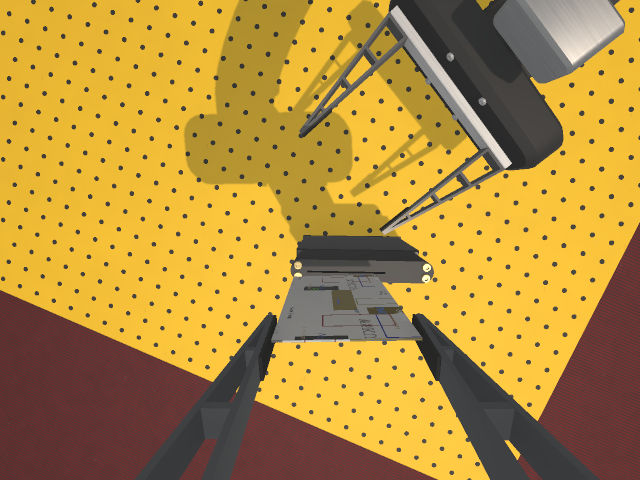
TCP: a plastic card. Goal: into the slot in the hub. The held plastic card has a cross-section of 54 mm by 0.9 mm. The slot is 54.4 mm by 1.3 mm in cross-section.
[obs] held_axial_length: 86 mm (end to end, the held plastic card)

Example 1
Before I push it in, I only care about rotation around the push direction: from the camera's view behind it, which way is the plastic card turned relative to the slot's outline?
Counterclockwise

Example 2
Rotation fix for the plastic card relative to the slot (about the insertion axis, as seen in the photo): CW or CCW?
CW

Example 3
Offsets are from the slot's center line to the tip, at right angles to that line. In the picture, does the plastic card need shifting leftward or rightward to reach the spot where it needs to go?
It needs shifting rightward.

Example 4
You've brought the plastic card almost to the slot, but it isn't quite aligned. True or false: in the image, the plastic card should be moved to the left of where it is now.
False

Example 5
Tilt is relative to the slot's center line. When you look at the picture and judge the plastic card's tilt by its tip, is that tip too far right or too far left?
The tip is too far left.

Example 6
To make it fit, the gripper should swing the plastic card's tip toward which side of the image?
Right

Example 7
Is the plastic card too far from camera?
No

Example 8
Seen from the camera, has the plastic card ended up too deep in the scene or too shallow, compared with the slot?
Too shallow

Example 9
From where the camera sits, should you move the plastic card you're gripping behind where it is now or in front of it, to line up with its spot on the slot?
Behind
